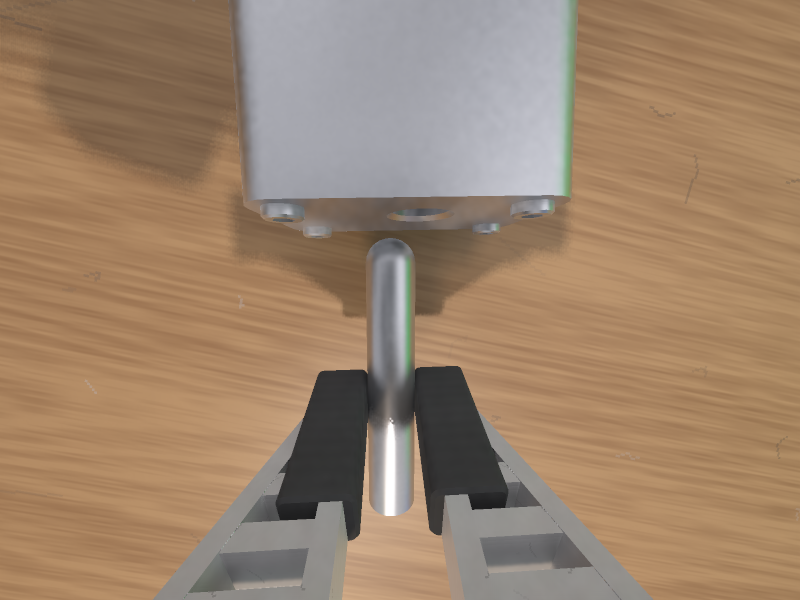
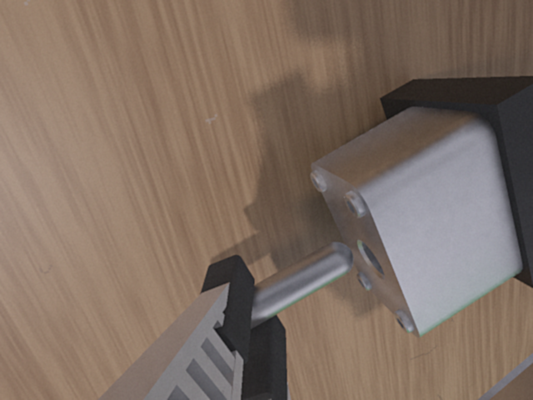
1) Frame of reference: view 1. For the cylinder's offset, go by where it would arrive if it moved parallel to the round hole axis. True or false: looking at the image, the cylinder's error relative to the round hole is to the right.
False
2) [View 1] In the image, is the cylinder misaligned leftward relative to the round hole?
Yes
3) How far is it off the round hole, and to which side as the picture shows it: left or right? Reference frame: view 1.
5.7 mm to the left
